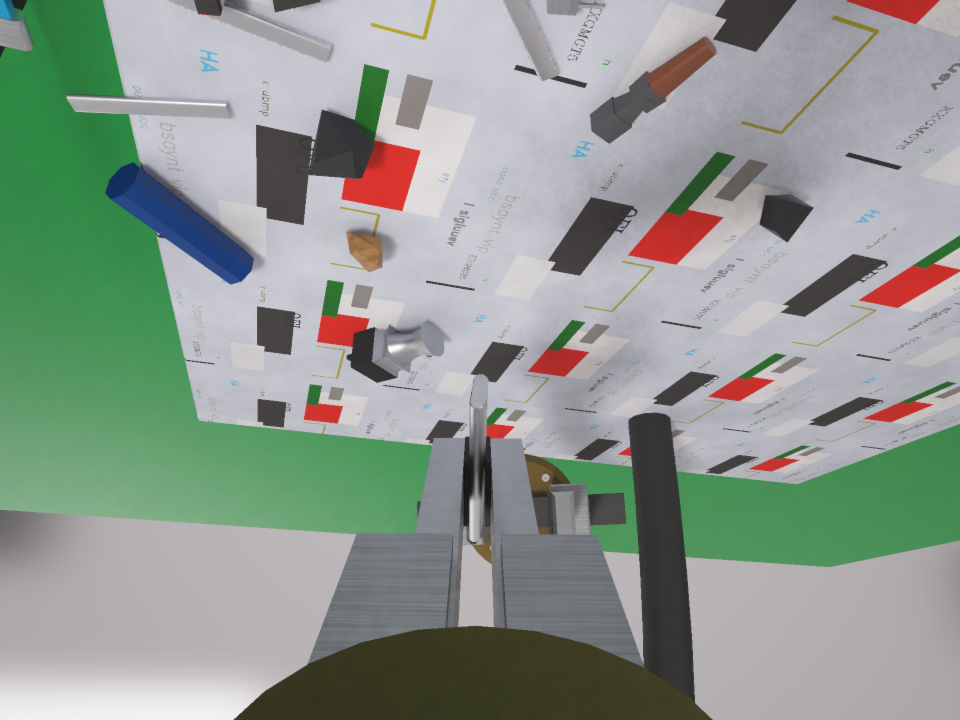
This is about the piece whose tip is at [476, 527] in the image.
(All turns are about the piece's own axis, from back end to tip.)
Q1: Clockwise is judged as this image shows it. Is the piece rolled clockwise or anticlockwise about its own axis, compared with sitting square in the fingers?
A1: clockwise
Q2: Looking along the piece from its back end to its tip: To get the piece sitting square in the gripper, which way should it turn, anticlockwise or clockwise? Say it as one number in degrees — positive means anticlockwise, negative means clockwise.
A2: 7
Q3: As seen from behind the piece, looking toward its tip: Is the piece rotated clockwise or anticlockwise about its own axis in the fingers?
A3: clockwise
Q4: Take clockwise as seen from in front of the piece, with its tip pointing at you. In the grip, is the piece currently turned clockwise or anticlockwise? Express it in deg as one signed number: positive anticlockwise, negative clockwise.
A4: 7
